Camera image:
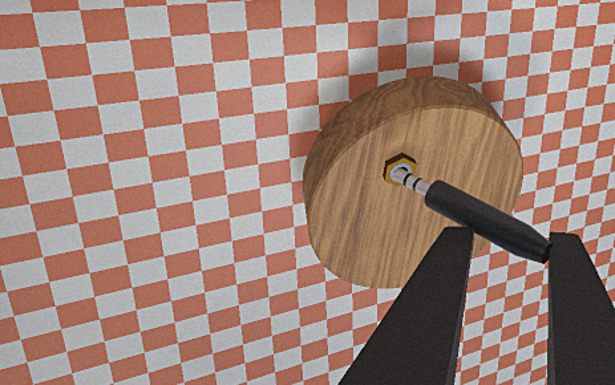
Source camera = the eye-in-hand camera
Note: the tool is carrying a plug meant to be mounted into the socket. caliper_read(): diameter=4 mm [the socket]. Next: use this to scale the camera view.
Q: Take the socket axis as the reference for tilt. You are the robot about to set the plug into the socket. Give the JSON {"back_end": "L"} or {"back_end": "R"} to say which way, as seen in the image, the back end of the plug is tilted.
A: {"back_end": "R"}
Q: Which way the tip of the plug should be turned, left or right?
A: It should be turned to the right.
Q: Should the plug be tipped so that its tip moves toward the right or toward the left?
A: Its tip should move toward the right.
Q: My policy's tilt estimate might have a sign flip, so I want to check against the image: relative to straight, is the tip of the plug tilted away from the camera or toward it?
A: The tip is tilted toward the camera.
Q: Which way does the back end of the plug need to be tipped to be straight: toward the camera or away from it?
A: The back end needs to be tipped toward the camera.
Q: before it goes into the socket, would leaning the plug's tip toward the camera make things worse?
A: yes
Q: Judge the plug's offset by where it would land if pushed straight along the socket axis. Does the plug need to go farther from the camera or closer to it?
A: Farther from the camera, by 5.6 mm.
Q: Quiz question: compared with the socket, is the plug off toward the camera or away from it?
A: Toward it
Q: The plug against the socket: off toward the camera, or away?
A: toward the camera
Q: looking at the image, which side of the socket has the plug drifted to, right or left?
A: left
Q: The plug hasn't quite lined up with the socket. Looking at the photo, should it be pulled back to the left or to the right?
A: It should be pulled back to the right.
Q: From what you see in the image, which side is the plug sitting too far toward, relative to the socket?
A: The left
